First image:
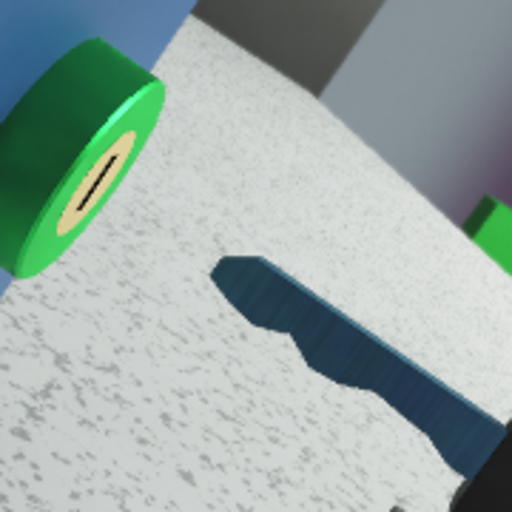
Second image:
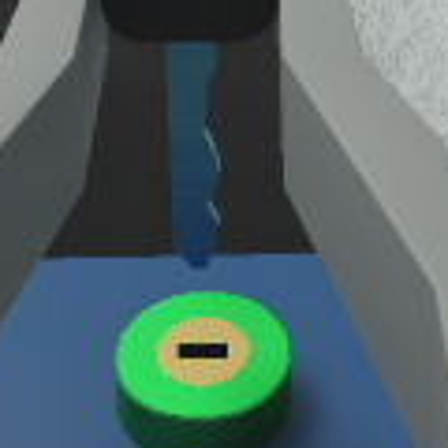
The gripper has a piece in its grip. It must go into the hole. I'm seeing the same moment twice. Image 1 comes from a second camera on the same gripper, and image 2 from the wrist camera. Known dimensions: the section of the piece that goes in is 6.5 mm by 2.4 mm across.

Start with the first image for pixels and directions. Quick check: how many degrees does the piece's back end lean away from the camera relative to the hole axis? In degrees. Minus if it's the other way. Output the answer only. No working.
0
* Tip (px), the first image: (215, 265)
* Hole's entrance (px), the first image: (96, 182)
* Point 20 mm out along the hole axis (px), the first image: (265, 300)
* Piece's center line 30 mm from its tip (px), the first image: (461, 435)
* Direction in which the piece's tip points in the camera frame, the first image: [-0.81, -0.57, -0.10]
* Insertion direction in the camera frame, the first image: [-0.81, -0.57, -0.10]
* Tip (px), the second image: (199, 262)
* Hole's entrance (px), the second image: (202, 351)
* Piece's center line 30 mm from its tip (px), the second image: (192, 59)
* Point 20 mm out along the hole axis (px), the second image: (198, 223)
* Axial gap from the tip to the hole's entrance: 14.1 mm
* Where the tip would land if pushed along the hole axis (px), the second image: (202, 351)
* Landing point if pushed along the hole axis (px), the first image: (96, 183)
